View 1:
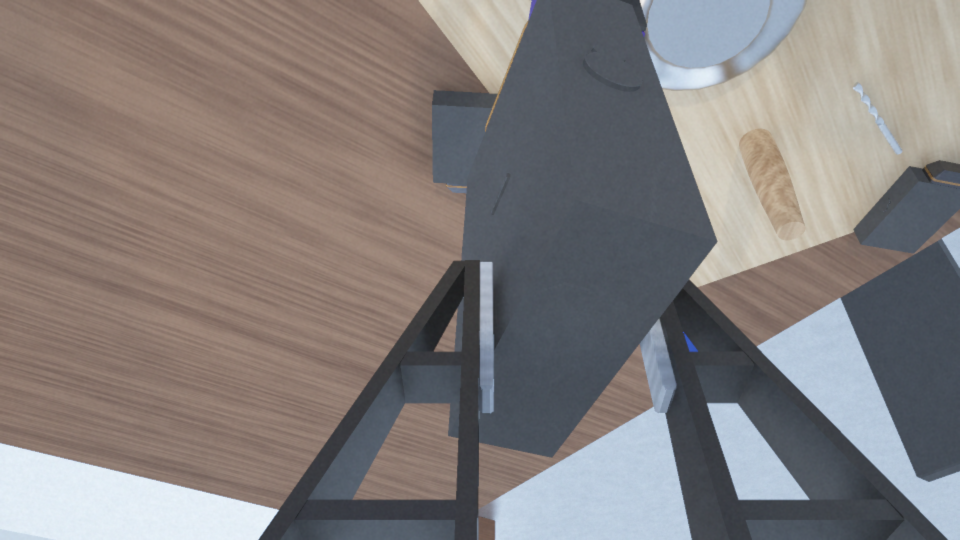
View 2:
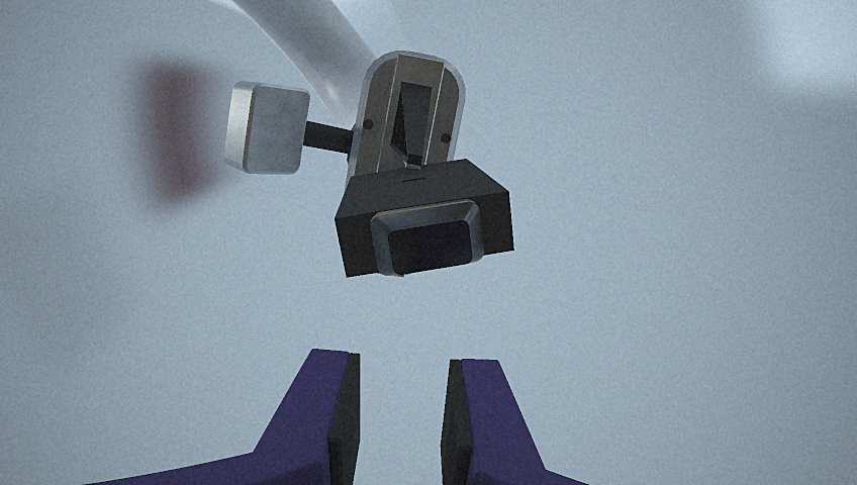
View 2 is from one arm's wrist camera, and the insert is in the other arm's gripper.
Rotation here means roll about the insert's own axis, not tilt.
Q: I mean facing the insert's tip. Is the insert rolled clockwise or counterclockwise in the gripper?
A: Counterclockwise
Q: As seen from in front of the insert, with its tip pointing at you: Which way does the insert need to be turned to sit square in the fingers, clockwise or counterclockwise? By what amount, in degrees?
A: Clockwise, 19 degrees
